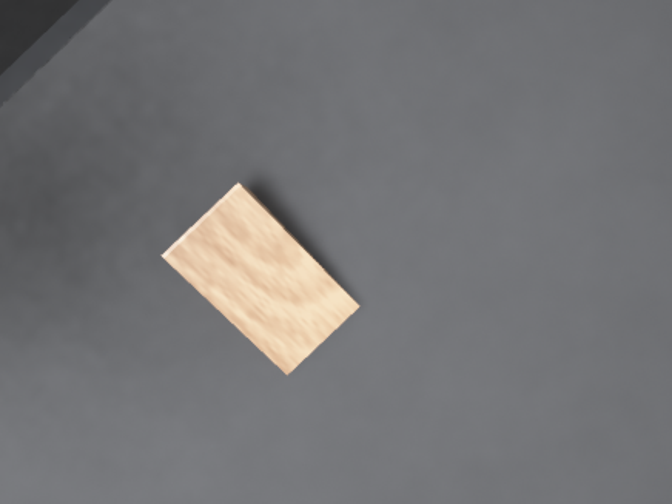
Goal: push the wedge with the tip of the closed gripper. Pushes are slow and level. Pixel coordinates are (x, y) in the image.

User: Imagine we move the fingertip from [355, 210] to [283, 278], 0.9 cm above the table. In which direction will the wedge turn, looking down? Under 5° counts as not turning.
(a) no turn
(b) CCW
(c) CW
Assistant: c
